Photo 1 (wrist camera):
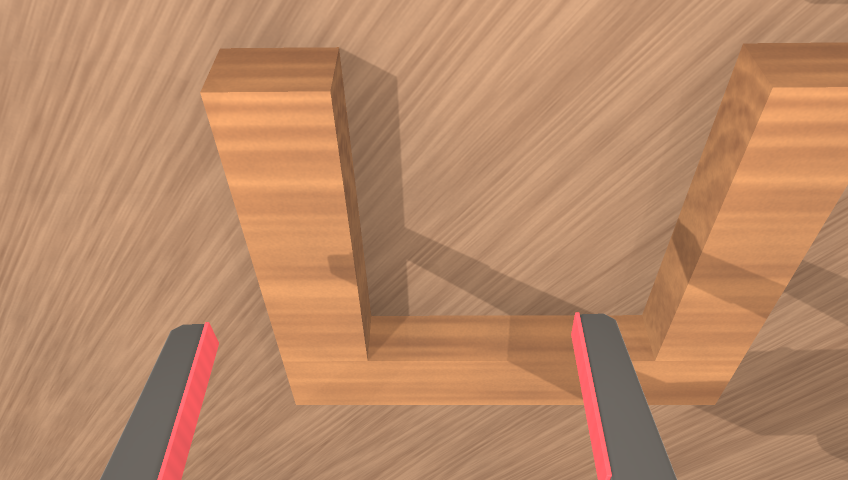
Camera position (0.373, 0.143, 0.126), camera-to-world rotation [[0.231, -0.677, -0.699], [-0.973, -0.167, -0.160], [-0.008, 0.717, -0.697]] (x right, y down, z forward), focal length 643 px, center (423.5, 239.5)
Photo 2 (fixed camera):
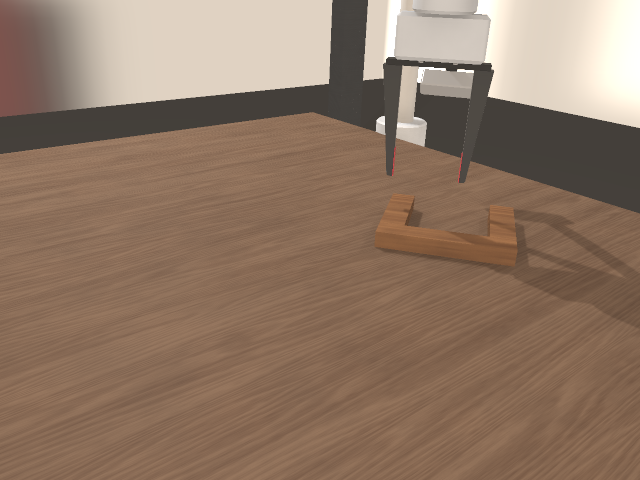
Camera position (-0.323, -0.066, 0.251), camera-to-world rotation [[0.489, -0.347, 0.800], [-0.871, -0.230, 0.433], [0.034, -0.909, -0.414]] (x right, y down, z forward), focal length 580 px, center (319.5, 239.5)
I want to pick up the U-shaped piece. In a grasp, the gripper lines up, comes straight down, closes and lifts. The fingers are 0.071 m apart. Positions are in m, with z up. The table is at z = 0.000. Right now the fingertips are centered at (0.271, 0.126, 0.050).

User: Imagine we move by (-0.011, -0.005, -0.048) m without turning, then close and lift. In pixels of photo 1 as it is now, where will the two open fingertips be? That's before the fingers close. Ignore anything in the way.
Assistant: (276, 209) and (545, 200)

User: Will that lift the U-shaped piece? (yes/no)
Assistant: no

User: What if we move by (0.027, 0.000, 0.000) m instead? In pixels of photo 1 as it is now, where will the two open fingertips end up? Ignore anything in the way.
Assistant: (215, 239) and (638, 225)

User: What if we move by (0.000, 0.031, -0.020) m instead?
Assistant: (88, 234) and (420, 223)

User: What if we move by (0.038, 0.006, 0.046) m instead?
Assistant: (62, 474) and (736, 463)

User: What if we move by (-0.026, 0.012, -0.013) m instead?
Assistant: (173, 344) and (470, 337)

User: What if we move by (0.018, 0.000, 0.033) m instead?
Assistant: (162, 446) and (657, 437)
